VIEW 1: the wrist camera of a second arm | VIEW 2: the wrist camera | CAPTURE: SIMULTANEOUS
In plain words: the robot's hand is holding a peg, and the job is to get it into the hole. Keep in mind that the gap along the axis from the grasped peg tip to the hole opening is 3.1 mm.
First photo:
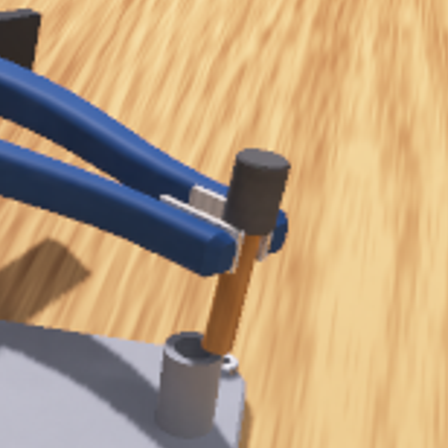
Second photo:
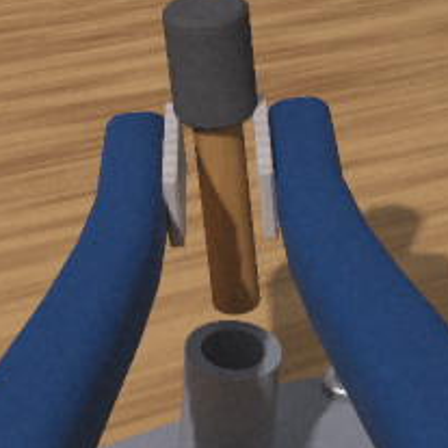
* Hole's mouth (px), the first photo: (193, 348)
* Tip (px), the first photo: (216, 347)
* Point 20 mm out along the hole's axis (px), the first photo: (205, 259)
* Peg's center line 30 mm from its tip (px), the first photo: (253, 201)
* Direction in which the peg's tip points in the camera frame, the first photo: [-0.13, 0.89, 0.45]
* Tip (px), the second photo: (236, 300)
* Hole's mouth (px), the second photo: (233, 349)
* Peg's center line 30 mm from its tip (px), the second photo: (212, 75)
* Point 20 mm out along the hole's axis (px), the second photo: (244, 201)
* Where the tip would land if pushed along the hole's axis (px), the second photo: (234, 322)
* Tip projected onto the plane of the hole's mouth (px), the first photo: (215, 360)
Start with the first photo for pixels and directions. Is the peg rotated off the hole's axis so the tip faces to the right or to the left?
Left
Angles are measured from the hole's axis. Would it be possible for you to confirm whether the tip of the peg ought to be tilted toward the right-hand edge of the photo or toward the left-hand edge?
It ought to be tilted toward the right-hand edge.
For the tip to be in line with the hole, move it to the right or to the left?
Left
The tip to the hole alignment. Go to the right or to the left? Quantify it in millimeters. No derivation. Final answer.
Left, 4 mm
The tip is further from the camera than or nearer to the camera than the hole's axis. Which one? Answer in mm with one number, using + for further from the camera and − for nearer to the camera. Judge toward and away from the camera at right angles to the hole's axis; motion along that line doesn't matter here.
-3
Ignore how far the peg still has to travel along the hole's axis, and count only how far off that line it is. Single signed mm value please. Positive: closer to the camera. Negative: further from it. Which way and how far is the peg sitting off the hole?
3
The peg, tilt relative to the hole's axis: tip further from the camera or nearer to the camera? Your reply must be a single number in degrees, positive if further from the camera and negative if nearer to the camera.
-7
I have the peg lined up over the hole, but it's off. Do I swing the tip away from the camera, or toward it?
Away from the camera.
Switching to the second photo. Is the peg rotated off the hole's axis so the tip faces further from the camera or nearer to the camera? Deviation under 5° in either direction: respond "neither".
neither
